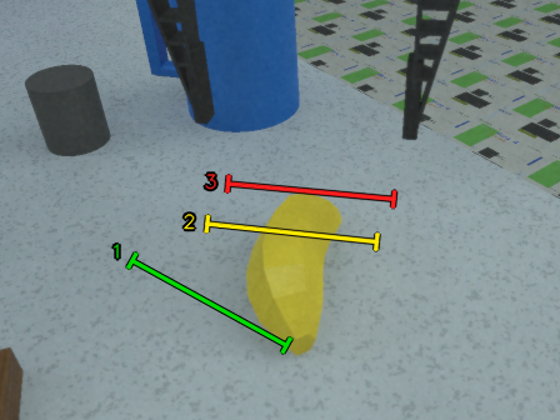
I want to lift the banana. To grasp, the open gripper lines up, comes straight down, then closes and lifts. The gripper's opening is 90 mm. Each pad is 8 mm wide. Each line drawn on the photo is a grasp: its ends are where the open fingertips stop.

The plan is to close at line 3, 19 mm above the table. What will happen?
A finger catches its edge, and pushes it aside.
